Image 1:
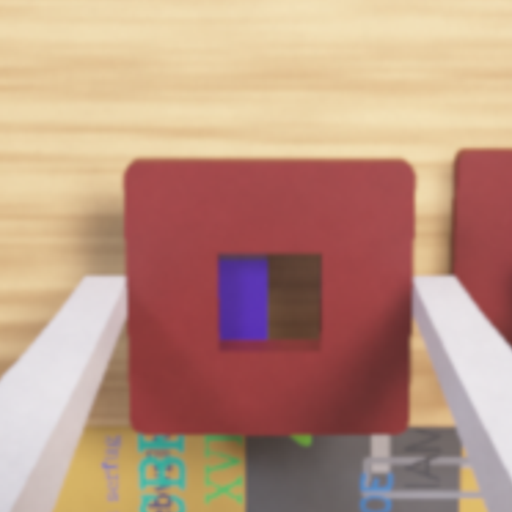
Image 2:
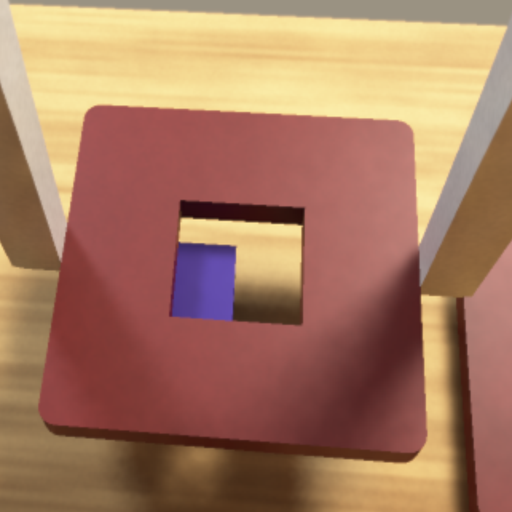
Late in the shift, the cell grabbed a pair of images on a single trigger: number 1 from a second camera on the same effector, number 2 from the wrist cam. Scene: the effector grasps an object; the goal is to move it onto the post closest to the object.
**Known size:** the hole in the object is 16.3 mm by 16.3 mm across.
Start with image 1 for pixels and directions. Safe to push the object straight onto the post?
Not yet. Shift the object 7.9 mm to the left and 3.1 mm away from the viewer. Then guide it straight on.
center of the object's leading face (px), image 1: [269, 292]
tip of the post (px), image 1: [220, 304]
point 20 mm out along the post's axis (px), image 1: [213, 351]
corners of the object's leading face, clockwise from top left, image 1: [127, 156], [412, 156], [405, 420], [134, 420]
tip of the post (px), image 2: [175, 294]
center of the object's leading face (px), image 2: [237, 277]
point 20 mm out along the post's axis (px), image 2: [169, 224]
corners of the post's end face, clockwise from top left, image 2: [123, 238], [236, 245], [230, 354], [110, 345]
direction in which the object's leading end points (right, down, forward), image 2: [0.04, 0.50, 0.86]
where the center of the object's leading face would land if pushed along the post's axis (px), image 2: [237, 280]
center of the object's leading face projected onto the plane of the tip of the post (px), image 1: [269, 289]

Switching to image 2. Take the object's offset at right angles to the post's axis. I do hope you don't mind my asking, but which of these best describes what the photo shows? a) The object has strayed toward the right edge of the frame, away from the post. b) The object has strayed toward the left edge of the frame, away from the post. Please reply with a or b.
a

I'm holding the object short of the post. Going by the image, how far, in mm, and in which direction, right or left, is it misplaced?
8.3 mm, right
